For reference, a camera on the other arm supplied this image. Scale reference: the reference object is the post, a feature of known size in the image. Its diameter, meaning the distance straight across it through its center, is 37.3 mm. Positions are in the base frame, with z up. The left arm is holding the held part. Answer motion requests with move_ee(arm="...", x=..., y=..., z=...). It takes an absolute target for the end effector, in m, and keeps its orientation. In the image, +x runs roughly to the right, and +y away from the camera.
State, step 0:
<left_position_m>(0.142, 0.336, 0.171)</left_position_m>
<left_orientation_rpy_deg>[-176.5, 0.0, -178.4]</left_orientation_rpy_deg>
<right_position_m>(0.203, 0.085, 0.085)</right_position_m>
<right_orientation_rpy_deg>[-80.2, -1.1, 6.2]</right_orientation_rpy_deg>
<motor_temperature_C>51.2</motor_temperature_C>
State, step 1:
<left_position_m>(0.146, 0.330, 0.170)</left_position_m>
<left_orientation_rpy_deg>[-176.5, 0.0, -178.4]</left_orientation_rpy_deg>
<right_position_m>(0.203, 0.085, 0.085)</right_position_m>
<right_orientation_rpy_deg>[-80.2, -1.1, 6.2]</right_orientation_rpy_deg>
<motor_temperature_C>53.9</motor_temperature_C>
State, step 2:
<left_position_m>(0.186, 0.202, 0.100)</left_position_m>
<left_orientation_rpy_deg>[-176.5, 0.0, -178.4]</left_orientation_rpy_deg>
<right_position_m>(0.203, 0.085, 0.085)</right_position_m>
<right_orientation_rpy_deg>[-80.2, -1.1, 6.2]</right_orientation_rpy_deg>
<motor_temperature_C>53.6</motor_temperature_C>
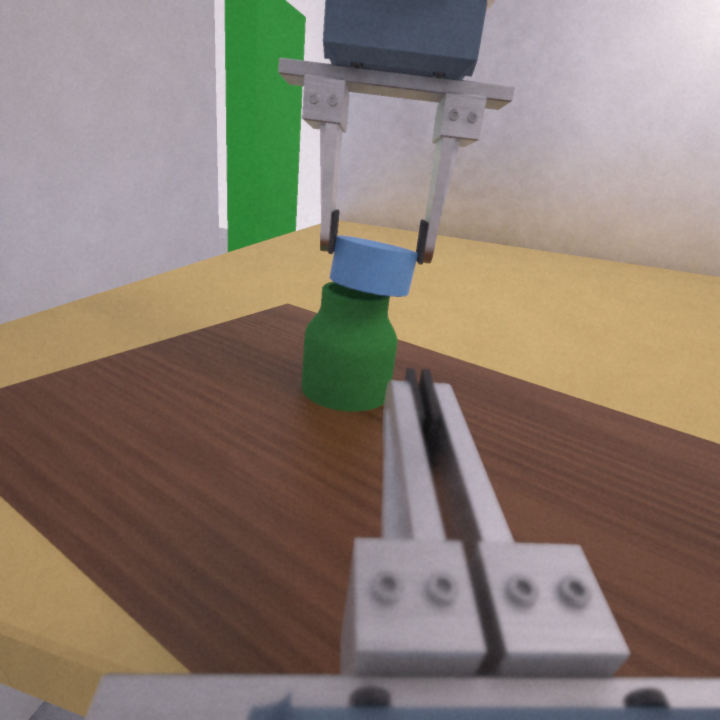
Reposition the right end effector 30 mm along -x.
move_ee(arm="right", x=0.173, y=0.085, z=0.085)
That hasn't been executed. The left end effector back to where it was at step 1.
move_ee(arm="left", x=0.146, y=0.330, z=0.170)
